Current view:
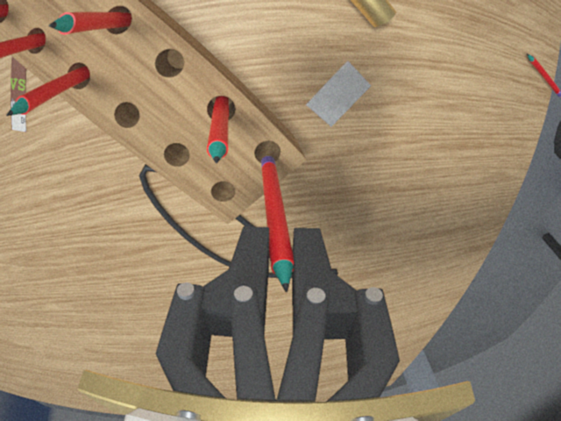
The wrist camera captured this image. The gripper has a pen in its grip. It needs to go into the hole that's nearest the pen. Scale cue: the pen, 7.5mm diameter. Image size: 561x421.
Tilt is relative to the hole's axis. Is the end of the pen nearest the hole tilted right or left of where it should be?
right
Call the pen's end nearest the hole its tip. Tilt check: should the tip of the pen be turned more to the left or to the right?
left
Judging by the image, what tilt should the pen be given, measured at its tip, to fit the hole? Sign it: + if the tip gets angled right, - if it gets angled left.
-3°
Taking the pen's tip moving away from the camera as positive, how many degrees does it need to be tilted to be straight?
-4°
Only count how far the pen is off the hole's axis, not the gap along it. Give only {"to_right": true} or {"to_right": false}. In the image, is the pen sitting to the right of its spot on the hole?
{"to_right": false}
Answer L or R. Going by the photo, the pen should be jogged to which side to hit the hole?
R
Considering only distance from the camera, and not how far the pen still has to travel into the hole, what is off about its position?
It is too far from the camera
